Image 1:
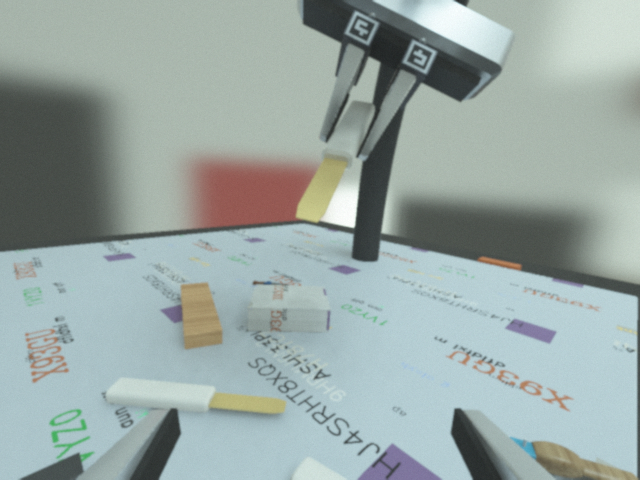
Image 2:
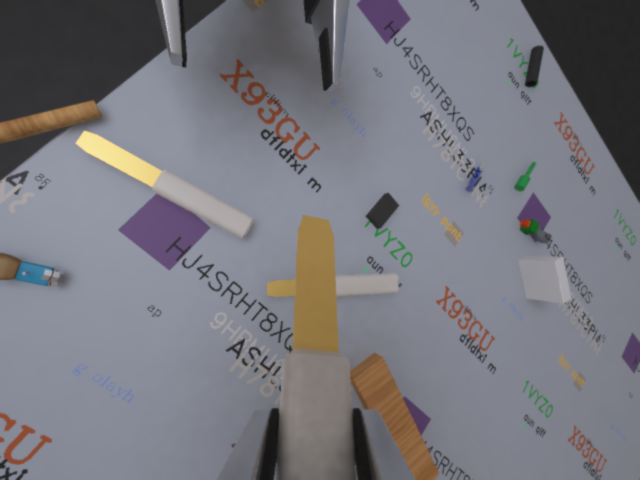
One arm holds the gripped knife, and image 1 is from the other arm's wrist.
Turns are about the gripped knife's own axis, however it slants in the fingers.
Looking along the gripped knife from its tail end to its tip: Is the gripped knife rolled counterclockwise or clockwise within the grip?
Clockwise
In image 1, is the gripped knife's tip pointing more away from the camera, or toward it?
Toward
